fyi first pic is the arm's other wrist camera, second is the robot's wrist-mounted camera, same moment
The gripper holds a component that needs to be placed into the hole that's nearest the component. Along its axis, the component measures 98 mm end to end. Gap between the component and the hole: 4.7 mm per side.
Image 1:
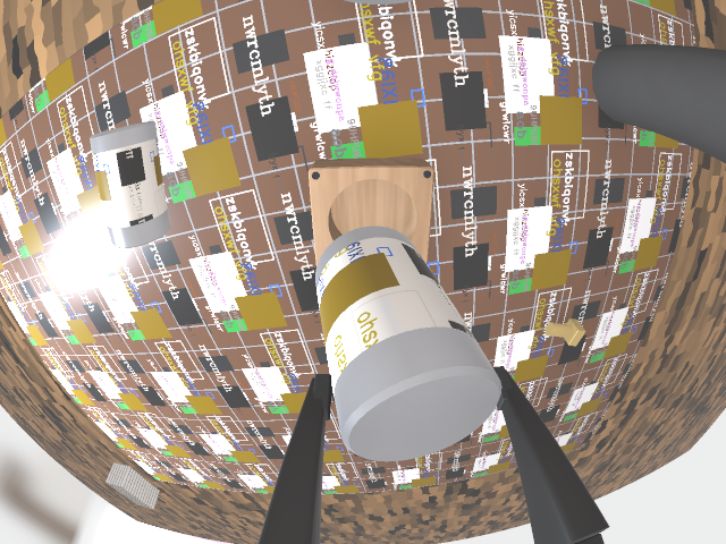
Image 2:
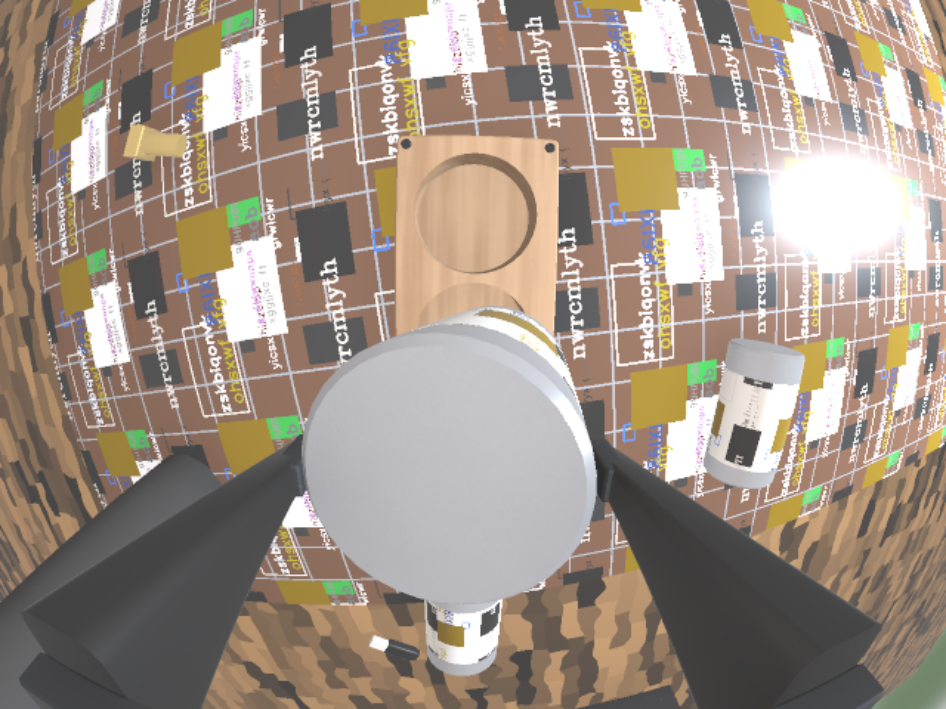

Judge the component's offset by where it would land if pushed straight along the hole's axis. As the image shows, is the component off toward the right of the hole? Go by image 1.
No
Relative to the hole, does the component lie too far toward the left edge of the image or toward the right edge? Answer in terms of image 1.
It lies too far toward the left edge.
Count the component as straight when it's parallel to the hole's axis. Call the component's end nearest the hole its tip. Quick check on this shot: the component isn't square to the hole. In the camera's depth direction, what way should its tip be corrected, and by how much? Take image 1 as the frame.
Away from the camera, 4°
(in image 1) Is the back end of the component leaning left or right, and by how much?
Right, 10°
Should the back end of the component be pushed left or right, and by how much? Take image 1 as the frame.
Left, 10°
